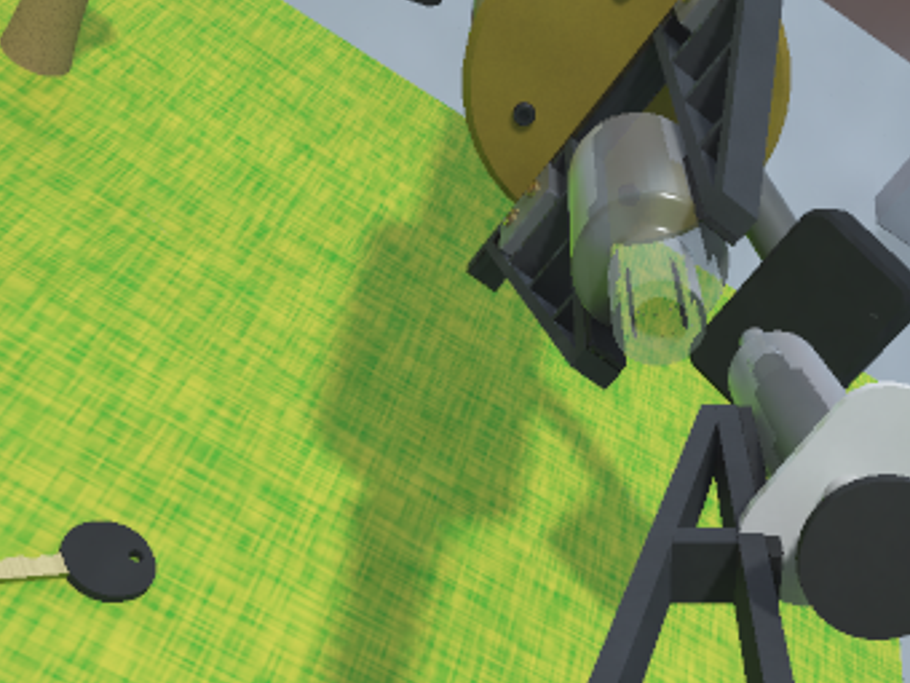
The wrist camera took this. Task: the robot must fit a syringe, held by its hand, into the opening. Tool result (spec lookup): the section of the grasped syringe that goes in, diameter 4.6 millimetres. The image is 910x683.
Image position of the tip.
(754, 341)

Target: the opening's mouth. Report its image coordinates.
(659, 323)

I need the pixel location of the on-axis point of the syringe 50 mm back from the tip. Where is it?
(819, 452)

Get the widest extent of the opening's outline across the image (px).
57 px

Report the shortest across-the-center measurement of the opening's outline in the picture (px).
52 px

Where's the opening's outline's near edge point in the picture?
(653, 298)

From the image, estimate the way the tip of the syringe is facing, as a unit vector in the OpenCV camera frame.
[-0.01, -0.31, 0.95]

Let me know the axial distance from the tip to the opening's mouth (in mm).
5.8 mm

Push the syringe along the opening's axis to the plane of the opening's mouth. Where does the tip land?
(748, 323)

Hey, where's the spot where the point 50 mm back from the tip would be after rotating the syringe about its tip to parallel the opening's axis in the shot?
(816, 552)

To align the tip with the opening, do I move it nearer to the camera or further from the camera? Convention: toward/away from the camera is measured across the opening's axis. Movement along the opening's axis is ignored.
nearer

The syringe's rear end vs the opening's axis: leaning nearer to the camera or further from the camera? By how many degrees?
nearer, 13 degrees

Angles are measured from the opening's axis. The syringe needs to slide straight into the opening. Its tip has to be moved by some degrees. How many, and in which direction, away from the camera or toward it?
13 degrees, toward the camera.
